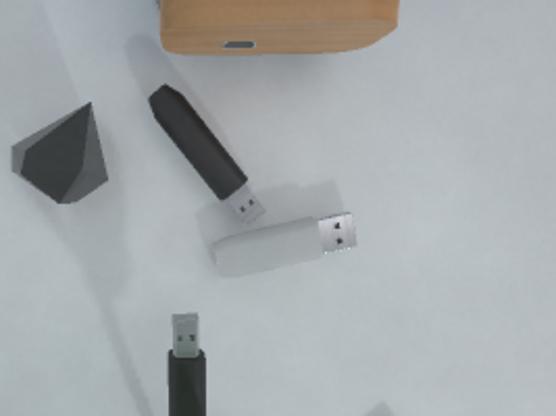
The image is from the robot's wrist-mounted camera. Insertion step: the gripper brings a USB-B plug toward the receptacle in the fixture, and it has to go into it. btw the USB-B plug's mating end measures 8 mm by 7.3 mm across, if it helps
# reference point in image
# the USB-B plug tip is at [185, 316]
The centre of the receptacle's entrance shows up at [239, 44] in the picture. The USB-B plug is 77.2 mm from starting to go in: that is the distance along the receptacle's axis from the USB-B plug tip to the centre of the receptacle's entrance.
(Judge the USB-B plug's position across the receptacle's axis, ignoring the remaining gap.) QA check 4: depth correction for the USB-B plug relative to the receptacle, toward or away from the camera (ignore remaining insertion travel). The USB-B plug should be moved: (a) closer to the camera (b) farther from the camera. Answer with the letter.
b

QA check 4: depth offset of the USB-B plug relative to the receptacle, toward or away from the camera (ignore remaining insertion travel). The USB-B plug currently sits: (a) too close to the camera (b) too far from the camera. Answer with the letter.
a

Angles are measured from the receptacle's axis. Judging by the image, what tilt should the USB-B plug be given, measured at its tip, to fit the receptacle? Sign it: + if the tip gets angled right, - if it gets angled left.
2°

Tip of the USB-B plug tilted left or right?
Left

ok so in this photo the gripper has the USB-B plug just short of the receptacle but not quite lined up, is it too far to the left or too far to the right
too far to the left

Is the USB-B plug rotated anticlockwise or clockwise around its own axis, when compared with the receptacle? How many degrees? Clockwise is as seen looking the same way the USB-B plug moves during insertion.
Hard to tell from this view: somewhere between 33° clockwise and 5° anticlockwise. A closer look or another angle would help.

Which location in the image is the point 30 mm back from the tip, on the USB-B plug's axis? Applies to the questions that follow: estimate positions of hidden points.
[187, 407]

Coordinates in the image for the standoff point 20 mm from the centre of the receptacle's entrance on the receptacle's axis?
[236, 119]

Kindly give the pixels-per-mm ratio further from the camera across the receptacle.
0.9

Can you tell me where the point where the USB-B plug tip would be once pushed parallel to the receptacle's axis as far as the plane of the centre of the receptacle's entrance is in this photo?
[186, 38]

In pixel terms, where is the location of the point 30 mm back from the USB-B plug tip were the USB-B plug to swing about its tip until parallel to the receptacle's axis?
[184, 406]
